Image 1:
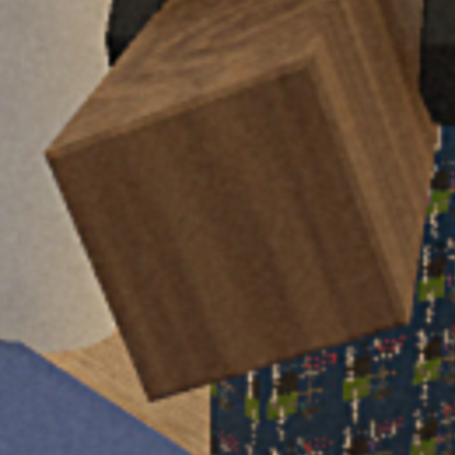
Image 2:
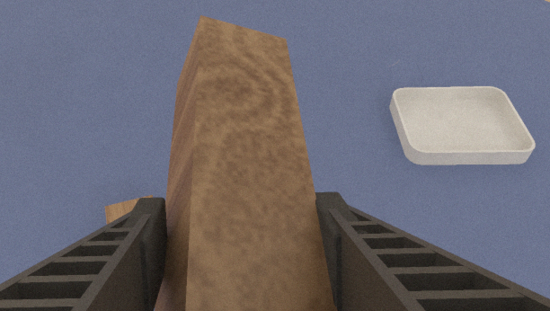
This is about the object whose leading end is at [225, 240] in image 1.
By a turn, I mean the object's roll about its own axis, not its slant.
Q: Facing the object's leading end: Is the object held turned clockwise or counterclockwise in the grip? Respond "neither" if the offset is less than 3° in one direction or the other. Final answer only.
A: counterclockwise
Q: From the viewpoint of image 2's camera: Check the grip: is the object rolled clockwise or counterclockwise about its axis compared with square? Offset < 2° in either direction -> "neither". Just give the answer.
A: clockwise
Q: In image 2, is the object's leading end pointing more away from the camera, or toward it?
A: away
